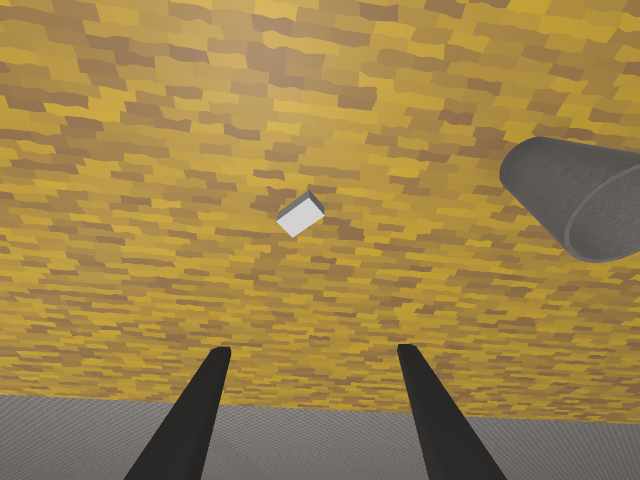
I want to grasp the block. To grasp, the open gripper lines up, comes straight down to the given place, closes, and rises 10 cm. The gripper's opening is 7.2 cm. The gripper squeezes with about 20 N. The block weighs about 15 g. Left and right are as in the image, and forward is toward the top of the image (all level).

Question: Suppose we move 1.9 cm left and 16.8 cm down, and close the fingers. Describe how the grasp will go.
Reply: It slips out as the fingers close.

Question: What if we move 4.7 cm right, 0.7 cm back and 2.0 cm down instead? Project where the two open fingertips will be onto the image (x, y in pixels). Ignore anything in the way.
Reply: [336, 321] and [477, 319]

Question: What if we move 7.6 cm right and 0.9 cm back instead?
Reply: [403, 359] and [561, 356]

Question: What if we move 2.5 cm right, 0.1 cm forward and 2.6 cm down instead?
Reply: [292, 303] and [434, 301]

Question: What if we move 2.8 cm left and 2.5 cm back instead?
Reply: [181, 383] and [331, 380]
